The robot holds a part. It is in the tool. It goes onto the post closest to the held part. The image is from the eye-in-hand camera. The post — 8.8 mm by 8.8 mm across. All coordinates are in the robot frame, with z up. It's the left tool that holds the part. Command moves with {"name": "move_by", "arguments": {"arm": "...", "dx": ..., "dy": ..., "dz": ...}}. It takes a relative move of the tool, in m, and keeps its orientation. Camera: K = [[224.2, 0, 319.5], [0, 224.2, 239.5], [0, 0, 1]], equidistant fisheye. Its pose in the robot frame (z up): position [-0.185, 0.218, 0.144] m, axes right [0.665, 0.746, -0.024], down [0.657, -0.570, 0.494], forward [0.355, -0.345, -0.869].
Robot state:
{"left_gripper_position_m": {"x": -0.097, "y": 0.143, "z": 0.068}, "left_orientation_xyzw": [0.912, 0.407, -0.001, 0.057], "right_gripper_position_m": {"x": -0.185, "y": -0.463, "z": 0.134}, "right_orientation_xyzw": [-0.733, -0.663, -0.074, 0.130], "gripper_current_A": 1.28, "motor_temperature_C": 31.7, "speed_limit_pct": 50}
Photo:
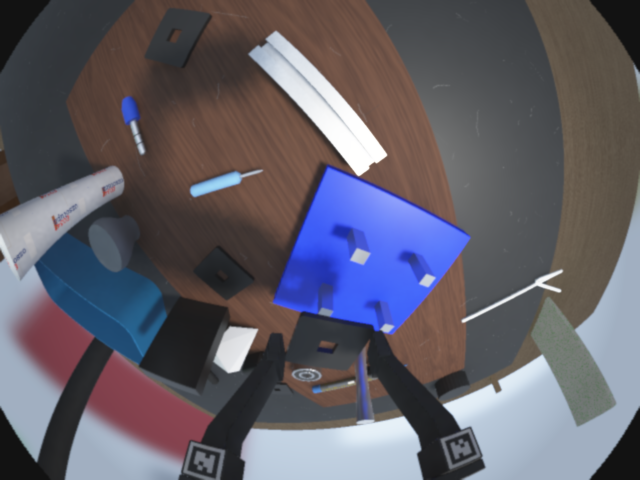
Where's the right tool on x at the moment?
-0.185 m
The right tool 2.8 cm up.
{"name": "move_by", "arguments": {"arm": "right", "dx": 0.000, "dy": 0.000, "dz": 0.028}}
